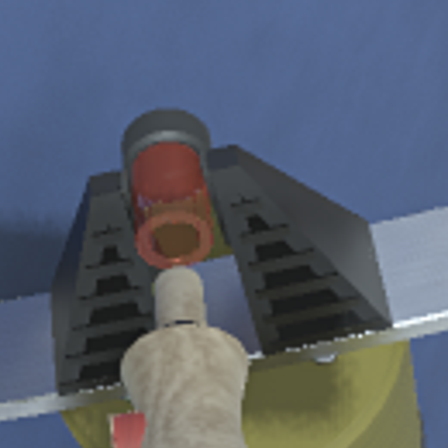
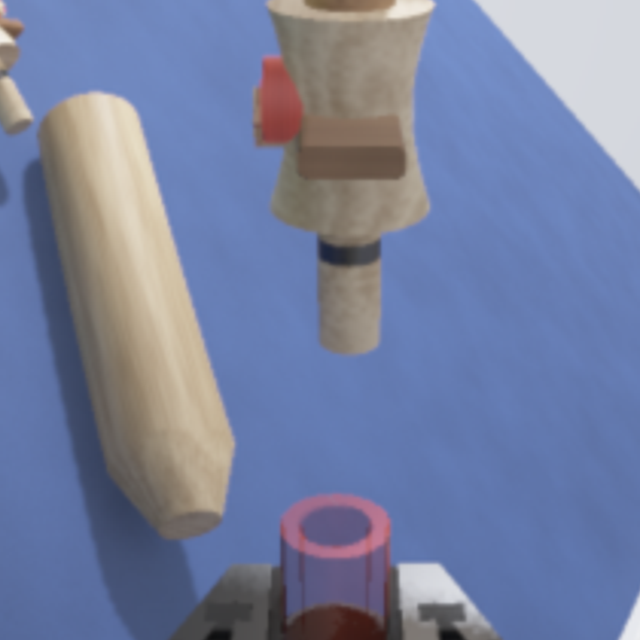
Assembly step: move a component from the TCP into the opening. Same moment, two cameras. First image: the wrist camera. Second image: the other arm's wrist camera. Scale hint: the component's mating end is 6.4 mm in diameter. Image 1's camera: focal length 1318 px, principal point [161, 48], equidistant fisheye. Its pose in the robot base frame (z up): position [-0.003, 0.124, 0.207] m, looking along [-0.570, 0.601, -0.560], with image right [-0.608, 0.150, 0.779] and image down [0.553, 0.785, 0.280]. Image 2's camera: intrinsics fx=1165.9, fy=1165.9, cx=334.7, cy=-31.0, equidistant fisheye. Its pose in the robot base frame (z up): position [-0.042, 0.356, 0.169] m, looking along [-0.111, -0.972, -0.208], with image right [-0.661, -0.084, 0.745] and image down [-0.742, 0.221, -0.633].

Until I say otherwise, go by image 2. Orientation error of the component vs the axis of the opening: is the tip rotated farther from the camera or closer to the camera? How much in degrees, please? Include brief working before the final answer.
Tip at [348, 341]
30 mm back along its center line: [349, 60]
If it were straight, that would be at [349, 60]
The difference has a component of 0.0 px closer to the camera
At about 2.54 px/mm, that's 0.0 / 2.54 = 0.0 mm
Its rear end leans asin(0.0 / 30) = 0° that way
So: 0 degrees
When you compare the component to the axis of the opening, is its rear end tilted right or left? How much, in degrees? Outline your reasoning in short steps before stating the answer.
Tip at [348, 341]
30 mm back along its center line: [349, 60]
If it were straight, that would be at [349, 60]
The difference has a component of 0.0 px left
At about 10.49 px/mm, that's 0.0 / 10.49 = 0.0 mm
Its rear end leans asin(0.0 / 30) = 0° that way
So: 0 degrees
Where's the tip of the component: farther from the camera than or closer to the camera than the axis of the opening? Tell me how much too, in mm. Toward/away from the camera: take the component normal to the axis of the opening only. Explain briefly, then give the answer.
Image 2: tip at [348, 341], opening at [335, 525]
Image 1: tip at [177, 283], opening at [174, 241]
Let g be the gap along the axis, d the offset away from image 2's camera, and s the offset to the right in image 2
s ≈ 1.3 mm
In image 2 it looks 19.2 mm out along the axis: 0.8 g + 0.6 d = 19.2
In image 1 it looks 5.6 mm out along the axis: 0.67 g - 0.73 d - 0.12 s = 5.6
Solving: g = 17.7 mm, d = 8.4 mm
So: 8.4 mm farther
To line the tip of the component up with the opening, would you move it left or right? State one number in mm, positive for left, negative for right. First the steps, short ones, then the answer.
Tip at [348, 341], opening at [335, 525]
Gap along the axis ≈ 17.7 mm
Pushed straight in, it lands at [348, 480]
Its miss has a component of 12.7 px right
Scale that way ≈ 9.45 px/mm
Offset = 12.7 / 9.45 = 1.3 mm
So: 1.3
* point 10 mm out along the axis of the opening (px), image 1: [178, 288]
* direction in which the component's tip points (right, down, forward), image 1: [-0.05, -0.55, 0.83]
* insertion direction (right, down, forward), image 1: [-0.05, -0.55, 0.83]
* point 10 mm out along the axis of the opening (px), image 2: [335, 446]
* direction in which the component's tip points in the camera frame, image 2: [0.00, 0.99, 0.17]
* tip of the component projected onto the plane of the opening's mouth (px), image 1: [170, 197]
